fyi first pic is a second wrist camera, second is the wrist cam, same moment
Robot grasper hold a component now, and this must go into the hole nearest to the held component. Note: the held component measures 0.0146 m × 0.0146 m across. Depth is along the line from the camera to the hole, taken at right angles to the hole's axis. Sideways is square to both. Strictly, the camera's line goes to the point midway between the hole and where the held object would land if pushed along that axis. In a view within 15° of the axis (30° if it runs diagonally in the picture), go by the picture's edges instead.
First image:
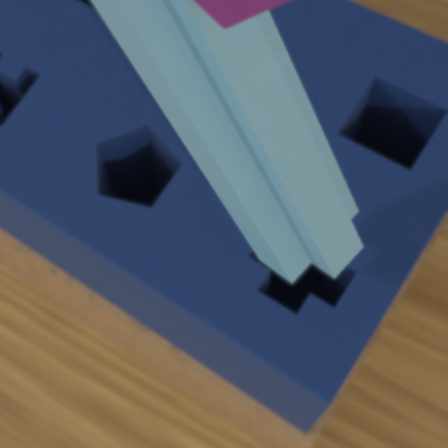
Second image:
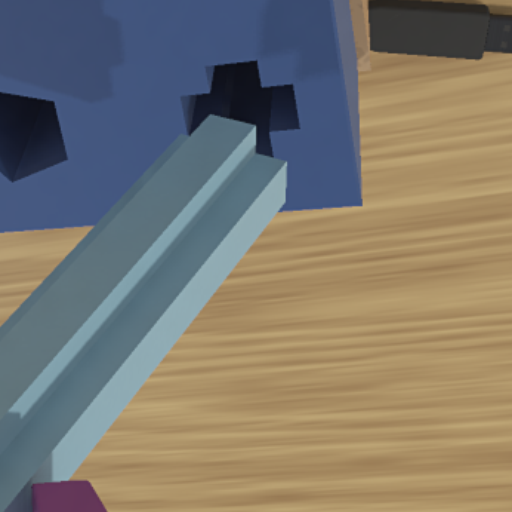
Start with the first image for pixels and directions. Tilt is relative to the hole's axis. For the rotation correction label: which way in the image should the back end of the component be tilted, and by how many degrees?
Right, 20°

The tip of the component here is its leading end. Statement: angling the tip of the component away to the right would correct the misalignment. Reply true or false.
false

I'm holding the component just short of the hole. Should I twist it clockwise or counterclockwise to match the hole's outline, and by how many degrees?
Counterclockwise, 10 degrees.

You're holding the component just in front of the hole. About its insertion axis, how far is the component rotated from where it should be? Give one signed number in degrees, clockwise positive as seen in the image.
+10°

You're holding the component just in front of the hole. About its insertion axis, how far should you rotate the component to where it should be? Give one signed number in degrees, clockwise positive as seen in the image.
-10°

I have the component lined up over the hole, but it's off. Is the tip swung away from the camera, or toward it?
Toward the camera.

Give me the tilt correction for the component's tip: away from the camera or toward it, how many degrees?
Away from the camera, 6°
